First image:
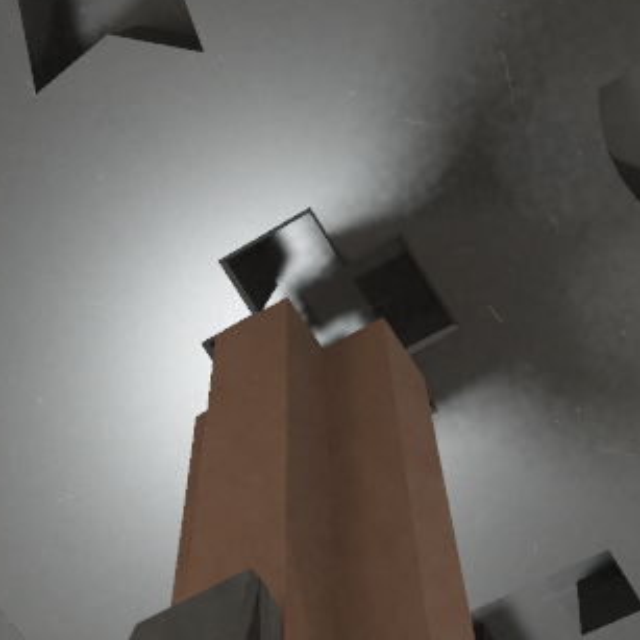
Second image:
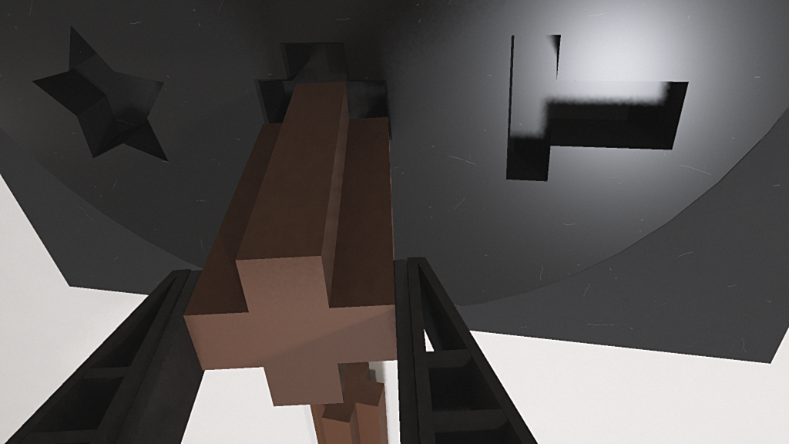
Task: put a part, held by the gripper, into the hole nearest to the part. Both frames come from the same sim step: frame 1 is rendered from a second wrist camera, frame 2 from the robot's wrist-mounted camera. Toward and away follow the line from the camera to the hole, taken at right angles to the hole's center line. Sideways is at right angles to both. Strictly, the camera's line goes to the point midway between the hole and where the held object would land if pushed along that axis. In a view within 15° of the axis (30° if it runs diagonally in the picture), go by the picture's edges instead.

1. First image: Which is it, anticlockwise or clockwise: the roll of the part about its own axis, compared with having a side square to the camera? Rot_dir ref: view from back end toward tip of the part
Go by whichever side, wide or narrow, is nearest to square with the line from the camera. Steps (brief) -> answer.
Across its tip, its midline runs from [217, 445] to [404, 348]
Square to the camera, that would run from [200, 400] to [418, 395]
So it's rolled about 30° anticlockwise
=> anticlockwise
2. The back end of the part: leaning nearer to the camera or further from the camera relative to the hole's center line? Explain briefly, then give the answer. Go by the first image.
Tip at [309, 397]
30 mm back along its center line: [313, 546]
If it were straight, that would be at [263, 504]
The difference has a component of 21.9 px further from the camera
At about 7.71 px/mm, that's 21.9 / 7.71 = 2.8 mm
Its back end leans asin(2.8 / 30) = 5° that way, so its tip points nearer to the camera
=> further
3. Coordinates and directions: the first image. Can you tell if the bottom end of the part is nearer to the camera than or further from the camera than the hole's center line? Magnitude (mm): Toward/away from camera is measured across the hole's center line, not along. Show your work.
The first image: tip at [309, 397], hole at [327, 335]
The second image: tip at [328, 142], hole at [323, 109]
Let g be the gap along the axis, d the offset away from the first image's camera, and s the offset to the right in the first image
s ≈ 1.2 mm
In the first image it looks 8.9 mm out along the axis: 0.39 g + 0.92 d - 0.01 s = 8.9
In the second image it looks 5.9 mm out along the axis: 0.55 g + 0.21 d - 0.8 s = 5.9
Solving: g = 10.5 mm, d = 5.2 mm
=> further, 5.2 mm
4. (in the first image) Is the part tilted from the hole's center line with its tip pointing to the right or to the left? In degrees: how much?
left, 14°
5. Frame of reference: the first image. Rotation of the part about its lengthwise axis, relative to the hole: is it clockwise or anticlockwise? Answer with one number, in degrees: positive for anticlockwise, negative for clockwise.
-2
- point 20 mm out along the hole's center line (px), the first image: [302, 389]
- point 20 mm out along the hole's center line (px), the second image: [296, 148]
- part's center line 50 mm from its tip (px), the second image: [307, 266]
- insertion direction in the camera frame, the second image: [0.22, -0.61, 0.76]
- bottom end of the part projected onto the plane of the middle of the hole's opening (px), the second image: [340, 122]
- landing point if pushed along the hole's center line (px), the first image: [321, 369]
